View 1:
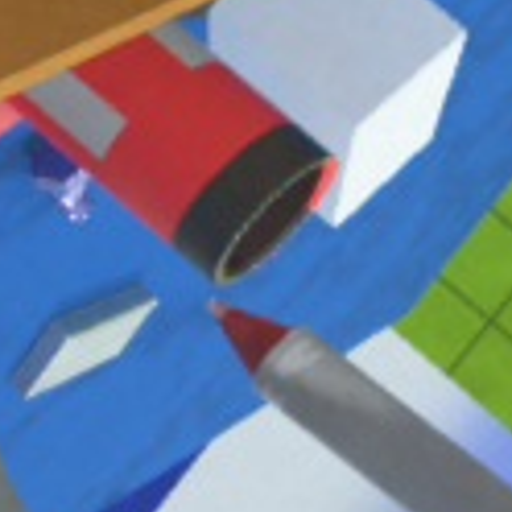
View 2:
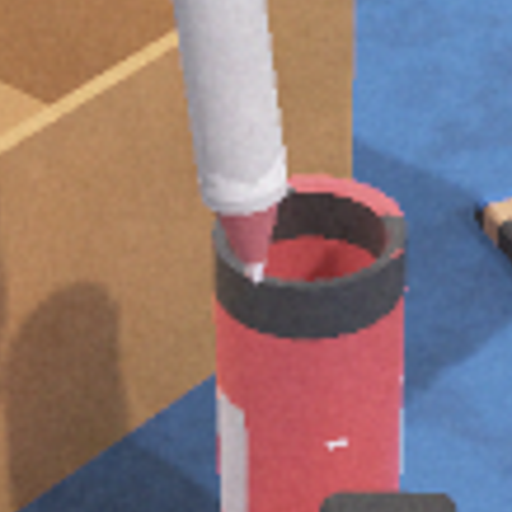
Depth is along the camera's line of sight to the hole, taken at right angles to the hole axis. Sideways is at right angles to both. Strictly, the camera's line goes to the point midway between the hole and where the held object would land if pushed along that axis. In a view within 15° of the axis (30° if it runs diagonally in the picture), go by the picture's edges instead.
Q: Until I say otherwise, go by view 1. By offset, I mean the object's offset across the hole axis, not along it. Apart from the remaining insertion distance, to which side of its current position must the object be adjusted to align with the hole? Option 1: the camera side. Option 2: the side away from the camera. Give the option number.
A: 2
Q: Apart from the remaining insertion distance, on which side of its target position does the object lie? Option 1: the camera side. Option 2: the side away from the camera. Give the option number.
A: 1
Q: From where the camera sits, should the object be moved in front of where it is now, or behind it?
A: behind
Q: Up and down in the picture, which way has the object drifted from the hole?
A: Down
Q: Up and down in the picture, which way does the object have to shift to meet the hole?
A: Up
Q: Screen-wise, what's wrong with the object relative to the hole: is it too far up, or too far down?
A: It's too far down on the screen.
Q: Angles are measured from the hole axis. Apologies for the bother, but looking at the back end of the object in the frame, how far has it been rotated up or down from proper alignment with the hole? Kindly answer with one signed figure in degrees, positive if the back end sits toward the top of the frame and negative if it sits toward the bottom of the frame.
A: +3°
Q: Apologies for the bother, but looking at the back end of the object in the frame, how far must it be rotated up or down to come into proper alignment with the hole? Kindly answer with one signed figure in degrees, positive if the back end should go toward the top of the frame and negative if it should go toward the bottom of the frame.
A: -3°
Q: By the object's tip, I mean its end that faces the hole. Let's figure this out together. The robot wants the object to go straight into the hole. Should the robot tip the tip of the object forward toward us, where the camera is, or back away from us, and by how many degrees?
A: Forward toward us, 6 degrees.
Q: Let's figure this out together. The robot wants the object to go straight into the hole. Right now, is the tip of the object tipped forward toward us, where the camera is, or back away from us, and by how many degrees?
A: Back away from us, 6 degrees.
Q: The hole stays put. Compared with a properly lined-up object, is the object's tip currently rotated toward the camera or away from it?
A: The tip is rotated 6° away from the camera.
